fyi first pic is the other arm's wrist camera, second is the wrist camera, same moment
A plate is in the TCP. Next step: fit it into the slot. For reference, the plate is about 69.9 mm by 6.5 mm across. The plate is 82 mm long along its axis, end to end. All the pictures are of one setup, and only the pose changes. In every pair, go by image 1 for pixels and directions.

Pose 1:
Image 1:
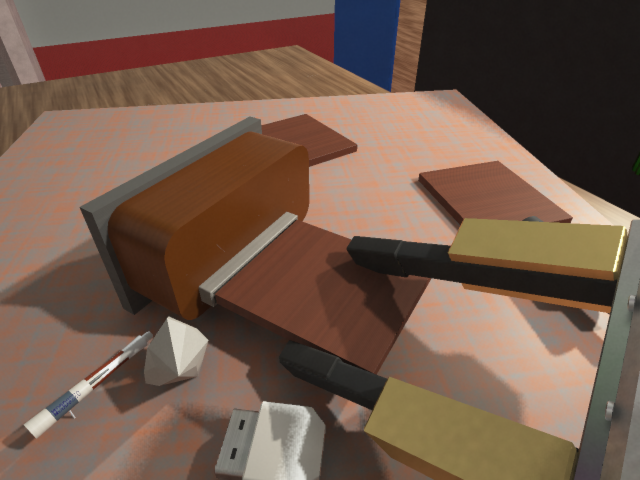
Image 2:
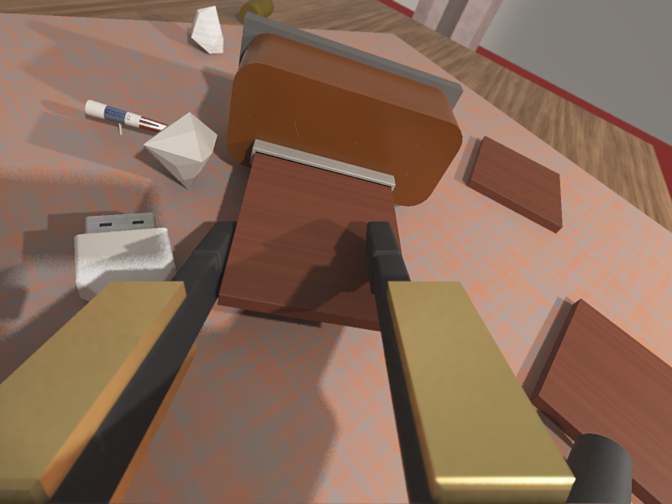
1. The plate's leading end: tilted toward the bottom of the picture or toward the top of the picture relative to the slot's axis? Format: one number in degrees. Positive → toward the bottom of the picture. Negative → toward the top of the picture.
0
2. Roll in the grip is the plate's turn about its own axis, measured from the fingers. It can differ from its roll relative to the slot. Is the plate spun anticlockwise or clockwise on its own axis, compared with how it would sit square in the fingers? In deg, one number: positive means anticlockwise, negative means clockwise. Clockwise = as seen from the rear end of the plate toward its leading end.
-18
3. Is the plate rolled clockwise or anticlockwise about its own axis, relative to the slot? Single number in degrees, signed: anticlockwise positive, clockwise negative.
0
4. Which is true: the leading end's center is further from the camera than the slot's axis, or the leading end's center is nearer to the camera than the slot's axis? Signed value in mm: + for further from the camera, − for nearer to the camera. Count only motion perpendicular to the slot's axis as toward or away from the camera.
-0.1
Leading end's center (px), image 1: (260, 257)
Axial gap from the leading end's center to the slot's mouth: 0.8 mm

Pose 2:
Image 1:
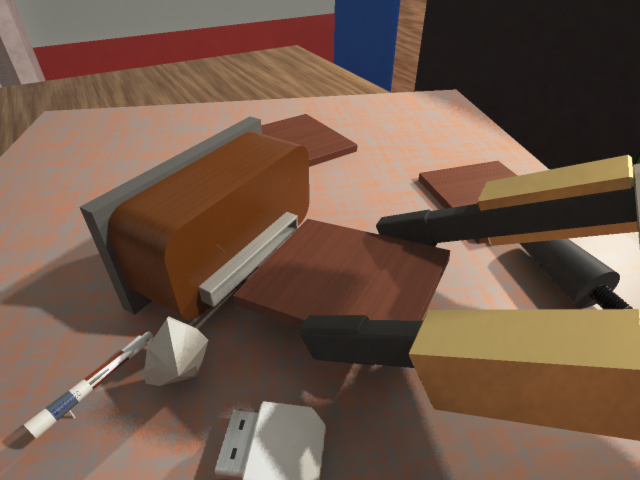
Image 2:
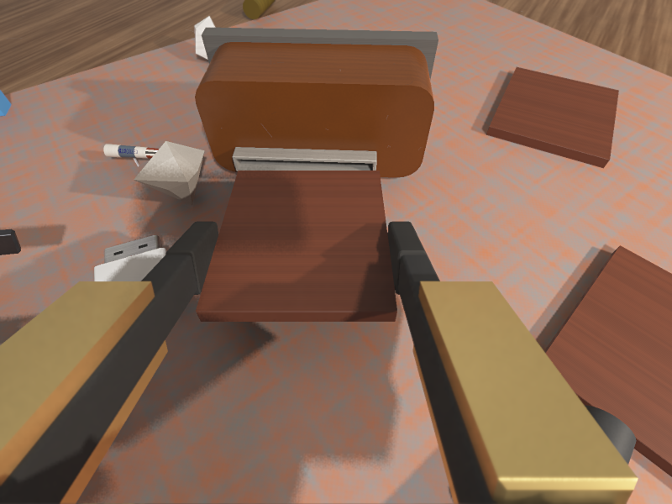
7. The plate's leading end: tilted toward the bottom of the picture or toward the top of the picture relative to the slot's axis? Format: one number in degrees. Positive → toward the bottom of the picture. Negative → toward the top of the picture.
6
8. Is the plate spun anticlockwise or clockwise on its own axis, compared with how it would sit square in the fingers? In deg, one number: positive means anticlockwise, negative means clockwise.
0
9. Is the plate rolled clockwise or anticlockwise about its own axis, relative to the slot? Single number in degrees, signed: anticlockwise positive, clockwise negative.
0
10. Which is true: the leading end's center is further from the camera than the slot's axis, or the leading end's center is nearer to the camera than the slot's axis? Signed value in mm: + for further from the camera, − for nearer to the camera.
1.4
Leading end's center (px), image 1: (275, 257)
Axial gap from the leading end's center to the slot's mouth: 7.8 mm

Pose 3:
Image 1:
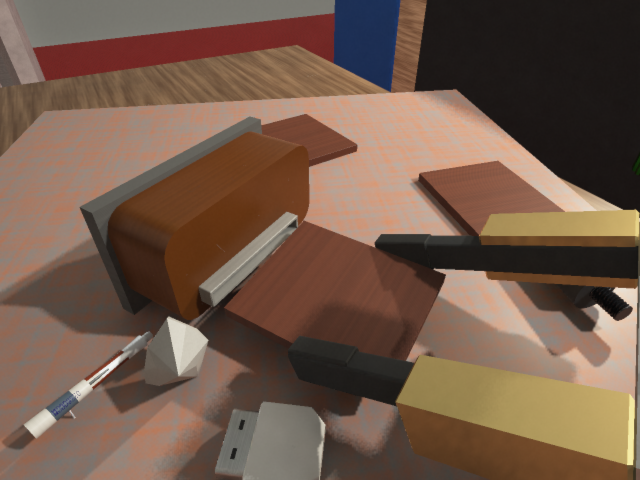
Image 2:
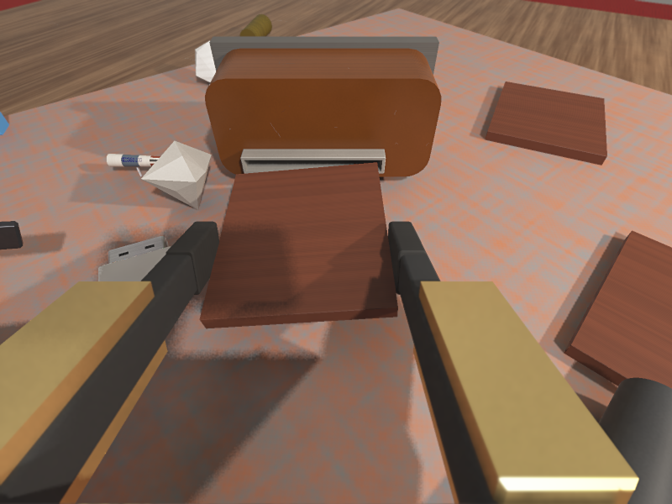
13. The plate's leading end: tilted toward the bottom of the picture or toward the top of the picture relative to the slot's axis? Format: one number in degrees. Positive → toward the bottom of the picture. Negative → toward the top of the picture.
0
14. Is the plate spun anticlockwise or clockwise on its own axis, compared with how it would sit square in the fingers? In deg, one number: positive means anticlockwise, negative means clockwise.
5
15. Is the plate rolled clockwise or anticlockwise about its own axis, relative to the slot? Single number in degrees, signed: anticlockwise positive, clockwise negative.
5
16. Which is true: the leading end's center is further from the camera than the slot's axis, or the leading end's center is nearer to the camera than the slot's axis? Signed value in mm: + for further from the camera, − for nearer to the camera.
-2.7
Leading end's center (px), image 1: (268, 263)
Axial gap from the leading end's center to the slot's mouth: 8.0 mm

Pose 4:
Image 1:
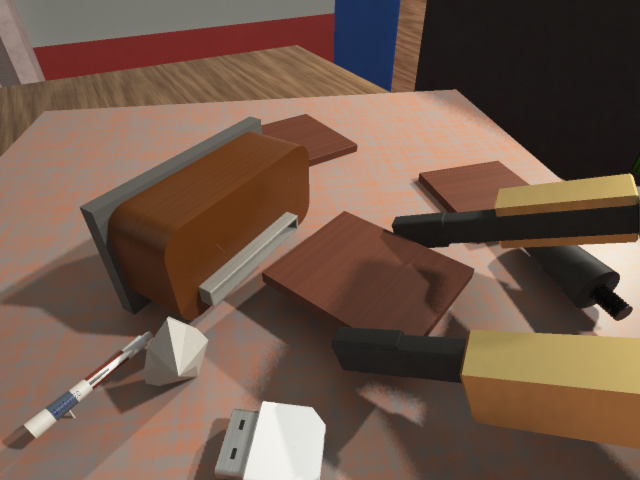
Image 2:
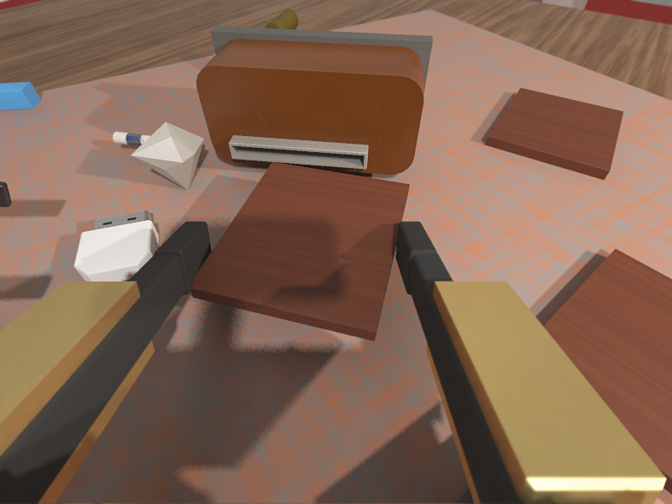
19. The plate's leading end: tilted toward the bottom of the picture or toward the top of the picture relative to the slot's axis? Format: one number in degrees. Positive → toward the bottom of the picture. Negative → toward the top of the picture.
-6
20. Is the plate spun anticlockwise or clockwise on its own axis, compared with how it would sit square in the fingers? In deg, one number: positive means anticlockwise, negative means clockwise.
0
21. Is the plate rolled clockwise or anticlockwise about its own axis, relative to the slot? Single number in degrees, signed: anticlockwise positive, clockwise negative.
0
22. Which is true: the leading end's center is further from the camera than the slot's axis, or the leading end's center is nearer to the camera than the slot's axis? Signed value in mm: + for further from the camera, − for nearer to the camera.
17.3
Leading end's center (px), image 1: (306, 243)
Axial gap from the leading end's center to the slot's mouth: 14.2 mm
